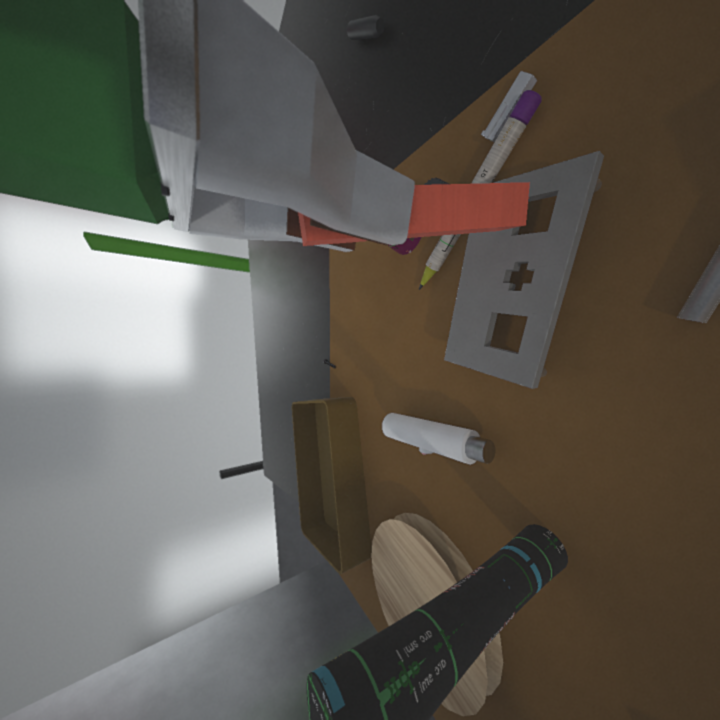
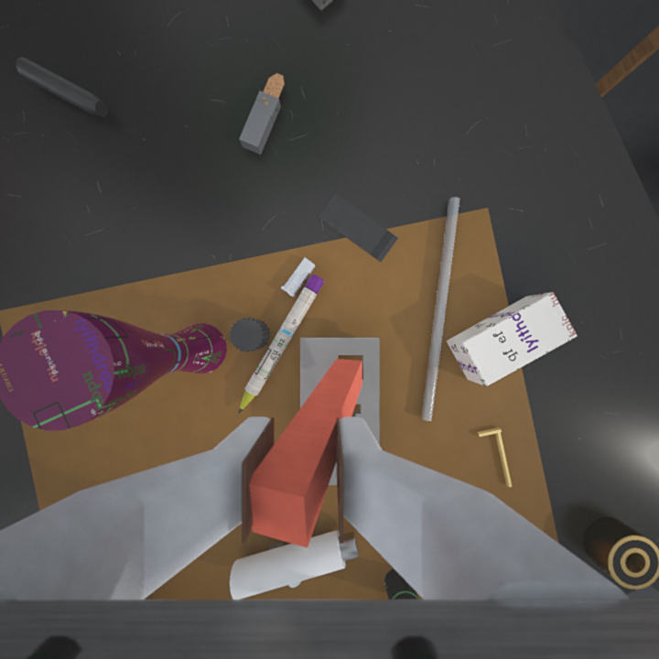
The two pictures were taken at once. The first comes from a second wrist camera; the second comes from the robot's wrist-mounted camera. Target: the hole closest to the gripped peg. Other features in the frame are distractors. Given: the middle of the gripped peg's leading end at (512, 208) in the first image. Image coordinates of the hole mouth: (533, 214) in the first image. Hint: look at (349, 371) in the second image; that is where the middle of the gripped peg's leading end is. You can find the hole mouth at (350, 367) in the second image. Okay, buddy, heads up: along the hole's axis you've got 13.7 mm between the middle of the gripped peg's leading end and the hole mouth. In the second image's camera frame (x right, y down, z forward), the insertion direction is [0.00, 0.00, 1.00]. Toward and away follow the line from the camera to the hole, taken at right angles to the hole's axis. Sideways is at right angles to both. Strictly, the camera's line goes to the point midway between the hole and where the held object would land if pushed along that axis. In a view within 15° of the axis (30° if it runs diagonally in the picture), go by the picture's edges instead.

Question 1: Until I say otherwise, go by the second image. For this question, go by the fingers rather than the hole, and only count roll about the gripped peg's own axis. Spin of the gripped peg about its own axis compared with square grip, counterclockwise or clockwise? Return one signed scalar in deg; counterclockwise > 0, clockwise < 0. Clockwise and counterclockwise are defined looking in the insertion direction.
+2
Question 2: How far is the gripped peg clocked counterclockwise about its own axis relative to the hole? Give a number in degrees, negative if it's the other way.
0
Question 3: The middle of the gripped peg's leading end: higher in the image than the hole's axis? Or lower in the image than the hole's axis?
Lower
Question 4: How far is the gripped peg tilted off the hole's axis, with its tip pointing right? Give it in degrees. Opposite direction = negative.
+16
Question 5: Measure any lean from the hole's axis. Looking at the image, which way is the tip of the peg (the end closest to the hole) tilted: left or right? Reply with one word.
right
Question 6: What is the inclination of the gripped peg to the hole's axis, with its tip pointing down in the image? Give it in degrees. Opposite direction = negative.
-13
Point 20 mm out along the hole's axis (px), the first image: (510, 201)
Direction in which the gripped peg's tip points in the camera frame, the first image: [0.96, -0.18, 0.24]
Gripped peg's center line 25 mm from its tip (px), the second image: (339, 391)
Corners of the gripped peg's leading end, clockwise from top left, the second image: (336, 358), (361, 360), (362, 385), (336, 382)
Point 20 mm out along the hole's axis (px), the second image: (353, 372)
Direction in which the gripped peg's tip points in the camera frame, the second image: [0.27, -0.23, 0.93]
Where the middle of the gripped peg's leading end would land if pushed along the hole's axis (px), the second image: (347, 368)
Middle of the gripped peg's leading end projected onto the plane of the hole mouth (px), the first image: (527, 216)
